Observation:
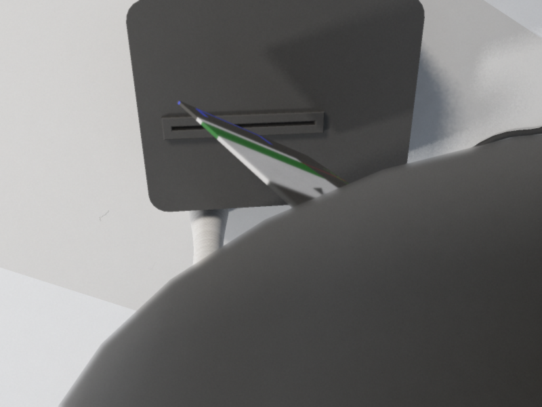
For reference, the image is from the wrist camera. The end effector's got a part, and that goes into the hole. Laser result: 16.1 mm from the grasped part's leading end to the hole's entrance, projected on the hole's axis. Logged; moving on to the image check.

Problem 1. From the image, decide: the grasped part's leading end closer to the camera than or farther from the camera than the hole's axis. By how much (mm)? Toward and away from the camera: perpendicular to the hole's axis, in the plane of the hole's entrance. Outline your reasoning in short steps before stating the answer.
Leading end at [247, 131], hole at [244, 125]
Gap along the axis ≈ 16.1 mm
Pushed straight in, it lands at [244, 118]
Its miss has a component of 7.3 px closer to the camera
Scale that way ≈ 2.56 px/mm
Offset = 7.3 / 2.56 = 2.9 mm
=> 2.9 mm closer
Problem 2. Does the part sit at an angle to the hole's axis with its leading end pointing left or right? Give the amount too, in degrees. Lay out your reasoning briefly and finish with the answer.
Leading end at [247, 131]
50 mm back along its center line: [317, 182]
If it were straight, that would be at [261, 191]
The difference has a component of 57.2 px right
At about 3.87 px/mm, that's 57.2 / 3.87 = 14.8 mm
Its tail end leans asin(14.8 / 50) = 17° that way, so its leading end points left
=> 17° left
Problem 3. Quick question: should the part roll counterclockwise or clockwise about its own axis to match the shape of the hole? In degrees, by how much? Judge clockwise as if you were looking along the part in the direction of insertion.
29° counterclockwise
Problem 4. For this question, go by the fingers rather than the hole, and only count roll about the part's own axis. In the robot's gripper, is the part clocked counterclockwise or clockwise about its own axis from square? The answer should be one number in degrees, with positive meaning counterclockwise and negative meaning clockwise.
-29
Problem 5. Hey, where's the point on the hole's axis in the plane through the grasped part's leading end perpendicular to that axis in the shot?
[247, 139]
